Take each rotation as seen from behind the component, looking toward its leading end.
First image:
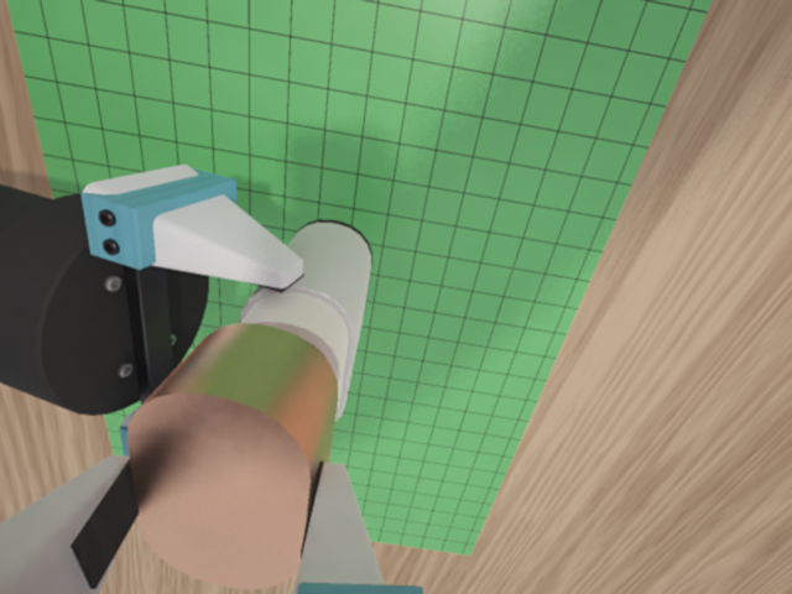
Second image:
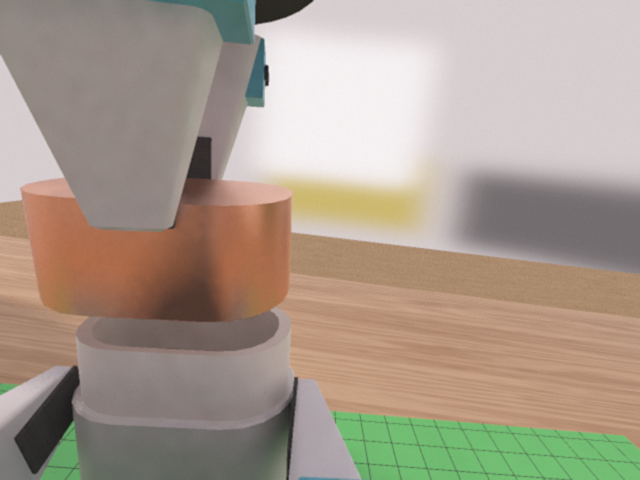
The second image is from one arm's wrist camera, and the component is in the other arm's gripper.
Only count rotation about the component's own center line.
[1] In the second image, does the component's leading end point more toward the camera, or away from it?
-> away

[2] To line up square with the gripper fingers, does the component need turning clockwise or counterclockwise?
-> counterclockwise
